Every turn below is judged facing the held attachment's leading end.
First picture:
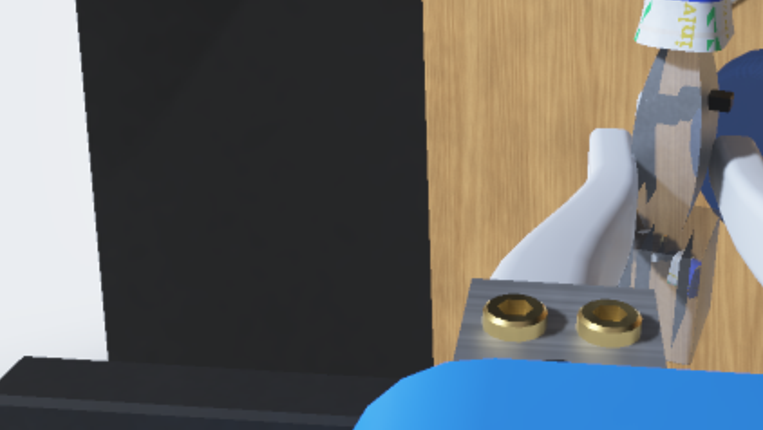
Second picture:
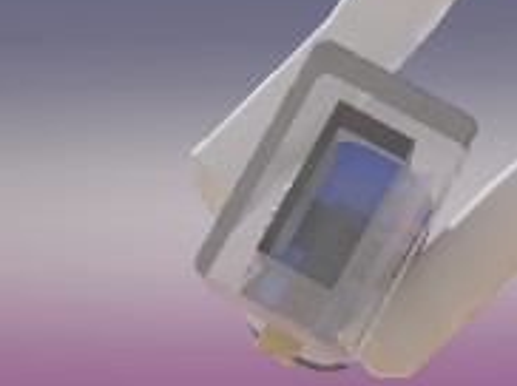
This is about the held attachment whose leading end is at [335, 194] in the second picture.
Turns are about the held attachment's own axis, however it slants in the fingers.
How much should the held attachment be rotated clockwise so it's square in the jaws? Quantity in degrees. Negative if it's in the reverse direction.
16

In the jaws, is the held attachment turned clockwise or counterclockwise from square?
counterclockwise
